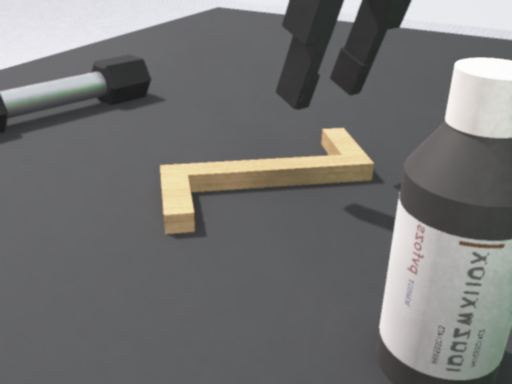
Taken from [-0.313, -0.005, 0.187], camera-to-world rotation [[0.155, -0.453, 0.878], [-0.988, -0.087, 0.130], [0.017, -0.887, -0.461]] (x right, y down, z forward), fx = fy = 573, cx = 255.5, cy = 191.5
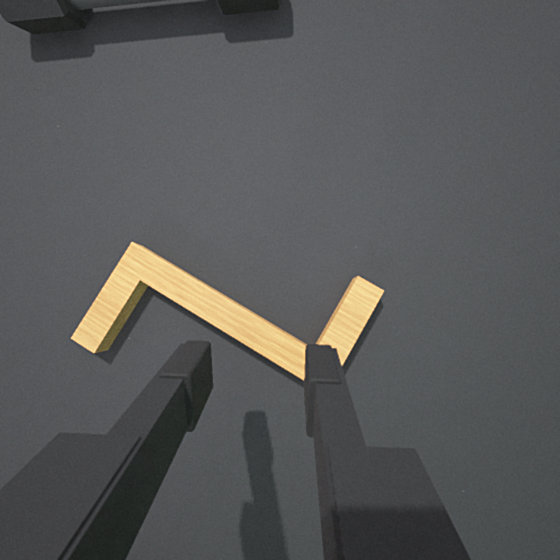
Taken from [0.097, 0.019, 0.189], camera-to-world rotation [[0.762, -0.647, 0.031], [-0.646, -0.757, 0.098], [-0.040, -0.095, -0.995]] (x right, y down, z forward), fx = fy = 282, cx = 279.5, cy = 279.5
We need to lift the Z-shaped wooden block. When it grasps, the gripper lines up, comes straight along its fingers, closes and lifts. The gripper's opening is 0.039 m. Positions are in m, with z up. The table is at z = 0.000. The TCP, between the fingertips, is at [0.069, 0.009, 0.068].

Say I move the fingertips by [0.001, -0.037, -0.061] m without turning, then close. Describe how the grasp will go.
A finger catches its edge, and pushes it aside.
